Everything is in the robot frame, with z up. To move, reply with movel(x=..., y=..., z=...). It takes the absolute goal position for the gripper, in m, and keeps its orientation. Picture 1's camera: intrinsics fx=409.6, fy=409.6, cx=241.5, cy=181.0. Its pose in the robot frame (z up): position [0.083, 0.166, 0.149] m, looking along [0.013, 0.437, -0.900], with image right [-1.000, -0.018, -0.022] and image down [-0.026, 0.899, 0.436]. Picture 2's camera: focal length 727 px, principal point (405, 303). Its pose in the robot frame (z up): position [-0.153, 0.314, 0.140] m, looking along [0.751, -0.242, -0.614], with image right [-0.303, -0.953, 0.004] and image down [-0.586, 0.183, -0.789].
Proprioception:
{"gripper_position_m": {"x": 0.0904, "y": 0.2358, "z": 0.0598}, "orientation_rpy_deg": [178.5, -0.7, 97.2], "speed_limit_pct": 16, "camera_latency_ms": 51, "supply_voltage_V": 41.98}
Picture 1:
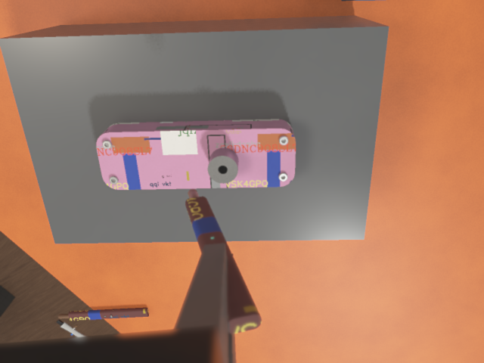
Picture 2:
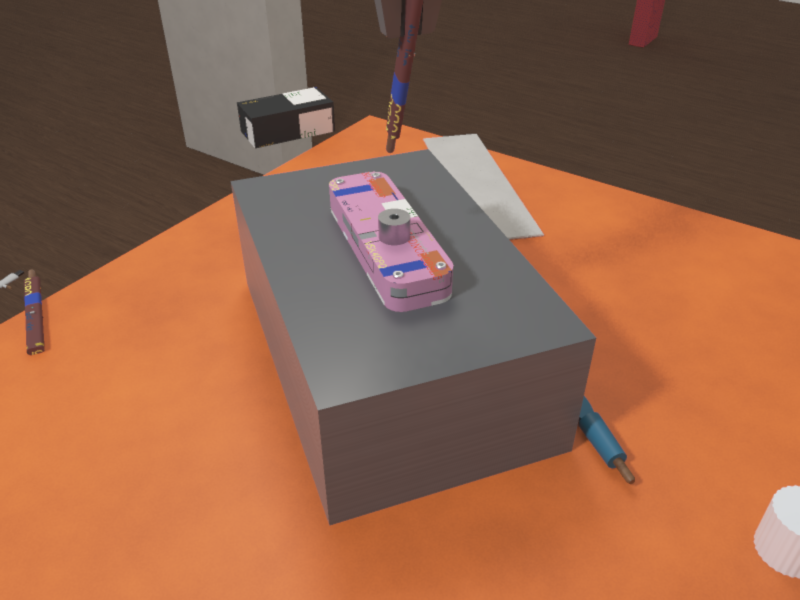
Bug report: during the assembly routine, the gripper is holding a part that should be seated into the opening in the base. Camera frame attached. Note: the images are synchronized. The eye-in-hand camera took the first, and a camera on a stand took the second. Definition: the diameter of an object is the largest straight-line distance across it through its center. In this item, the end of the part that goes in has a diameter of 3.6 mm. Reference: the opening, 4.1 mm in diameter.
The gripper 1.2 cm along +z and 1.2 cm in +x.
movel(x=0.1024, y=0.2358, z=0.0718)

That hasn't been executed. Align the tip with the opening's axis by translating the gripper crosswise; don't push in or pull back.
movel(x=0.0801, y=0.2372, z=0.0598)
